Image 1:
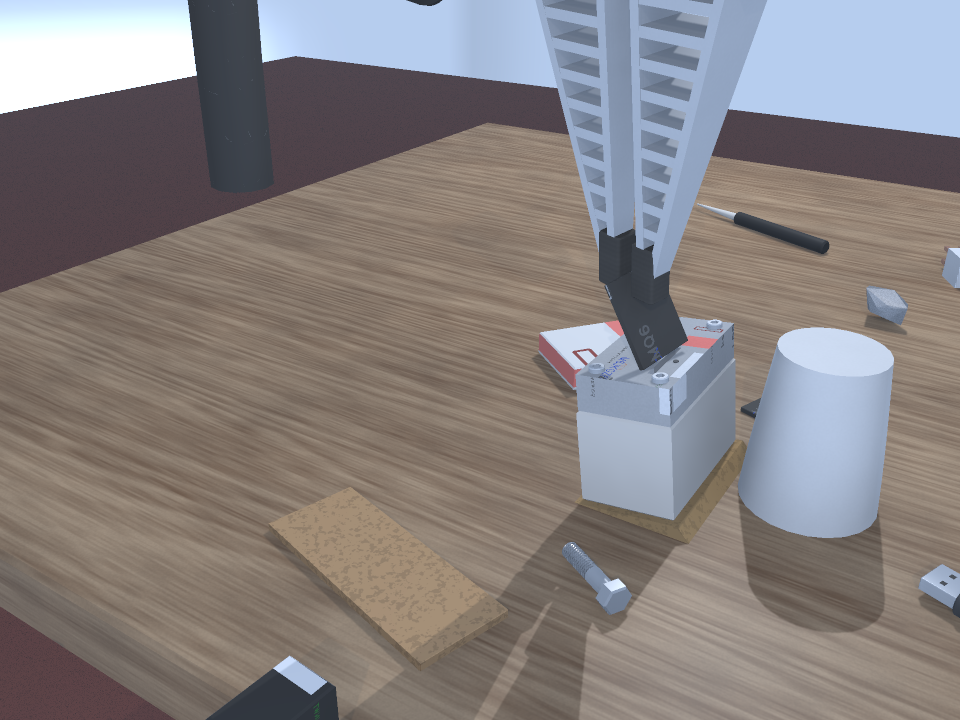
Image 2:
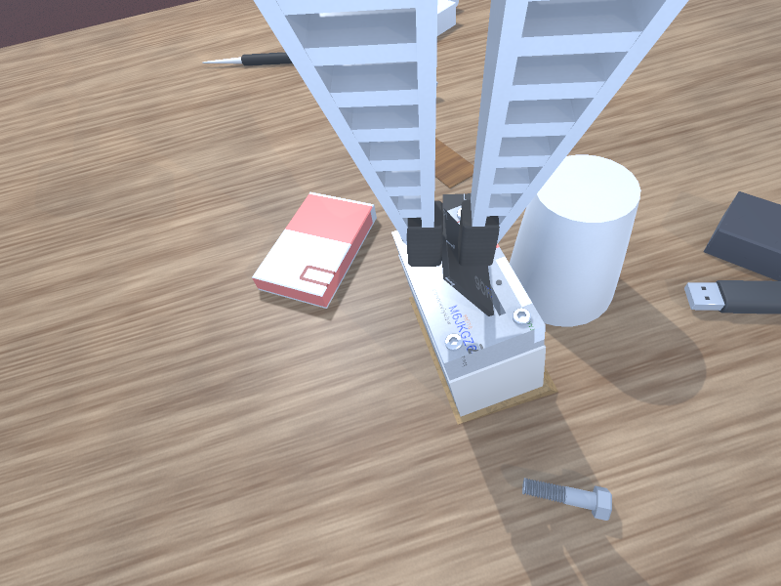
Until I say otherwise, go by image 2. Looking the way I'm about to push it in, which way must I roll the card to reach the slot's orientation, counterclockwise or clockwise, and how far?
Counterclockwise, 18°.

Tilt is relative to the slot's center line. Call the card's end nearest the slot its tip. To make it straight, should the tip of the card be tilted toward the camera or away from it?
The tip should be tilted 7° toward the camera.

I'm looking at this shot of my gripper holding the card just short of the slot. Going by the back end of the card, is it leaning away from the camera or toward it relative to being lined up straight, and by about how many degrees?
Toward the camera, 7°

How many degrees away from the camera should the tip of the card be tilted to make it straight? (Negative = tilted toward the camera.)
-7°

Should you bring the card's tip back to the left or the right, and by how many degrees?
The left, 20°

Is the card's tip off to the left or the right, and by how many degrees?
The right, 20°

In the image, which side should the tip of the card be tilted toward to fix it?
Left
